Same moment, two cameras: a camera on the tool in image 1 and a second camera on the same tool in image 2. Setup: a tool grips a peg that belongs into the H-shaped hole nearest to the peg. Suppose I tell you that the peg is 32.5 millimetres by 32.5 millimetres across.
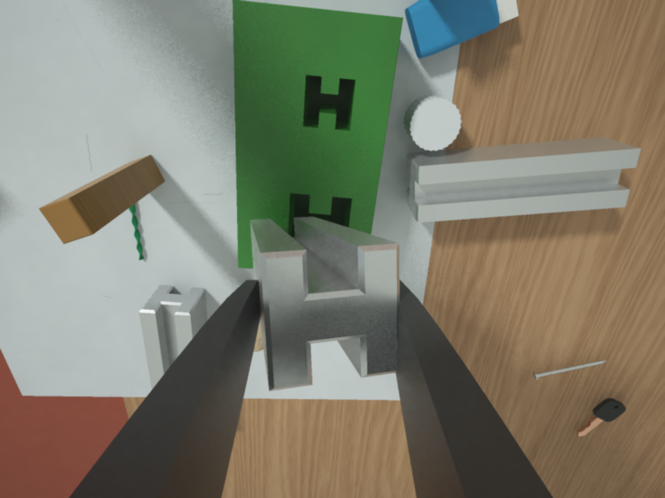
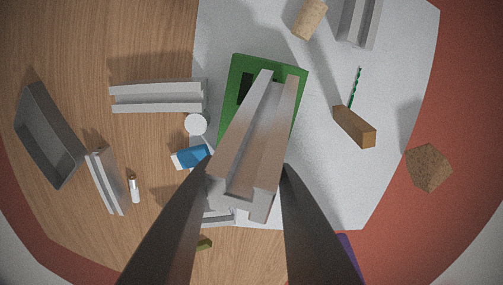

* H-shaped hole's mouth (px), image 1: (318, 224)
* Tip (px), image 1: (283, 249)
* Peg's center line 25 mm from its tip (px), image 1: (289, 256)
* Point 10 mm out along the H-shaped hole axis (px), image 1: (318, 231)
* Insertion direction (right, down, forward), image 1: [0.00, -0.44, 0.90]
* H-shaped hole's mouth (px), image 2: (256, 92)
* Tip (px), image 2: (278, 88)
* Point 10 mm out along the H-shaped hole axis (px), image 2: (256, 94)
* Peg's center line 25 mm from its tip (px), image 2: (273, 102)
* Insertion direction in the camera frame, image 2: [0.00, -0.44, 0.90]
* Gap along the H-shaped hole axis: 13 mm
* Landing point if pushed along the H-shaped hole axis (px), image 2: (276, 85)
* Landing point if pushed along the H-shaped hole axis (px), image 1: (286, 239)
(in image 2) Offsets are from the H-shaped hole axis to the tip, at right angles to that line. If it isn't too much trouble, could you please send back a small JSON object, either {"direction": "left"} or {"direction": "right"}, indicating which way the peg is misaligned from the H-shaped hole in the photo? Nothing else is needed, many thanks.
{"direction": "right"}
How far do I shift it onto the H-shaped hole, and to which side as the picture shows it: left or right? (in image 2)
19 mm to the left
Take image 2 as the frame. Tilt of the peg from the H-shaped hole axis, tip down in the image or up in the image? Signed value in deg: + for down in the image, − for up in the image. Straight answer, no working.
-16.1
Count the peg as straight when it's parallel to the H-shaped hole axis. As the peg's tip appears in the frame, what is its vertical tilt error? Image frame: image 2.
Tip tilted up
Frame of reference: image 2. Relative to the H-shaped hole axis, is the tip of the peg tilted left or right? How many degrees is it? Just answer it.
15.1° right
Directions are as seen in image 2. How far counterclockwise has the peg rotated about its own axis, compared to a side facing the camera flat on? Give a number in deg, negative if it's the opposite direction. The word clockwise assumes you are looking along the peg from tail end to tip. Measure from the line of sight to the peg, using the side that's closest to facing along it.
8.1
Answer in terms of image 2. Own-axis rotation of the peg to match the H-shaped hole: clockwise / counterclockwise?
Clockwise
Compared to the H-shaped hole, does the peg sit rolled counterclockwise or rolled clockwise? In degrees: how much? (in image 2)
5.2° counterclockwise
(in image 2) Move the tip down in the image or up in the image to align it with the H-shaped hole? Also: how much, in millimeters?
6 mm down
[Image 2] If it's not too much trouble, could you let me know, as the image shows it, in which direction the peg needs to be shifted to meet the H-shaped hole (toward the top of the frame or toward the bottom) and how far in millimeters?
Toward the bottom of the frame, 6 mm
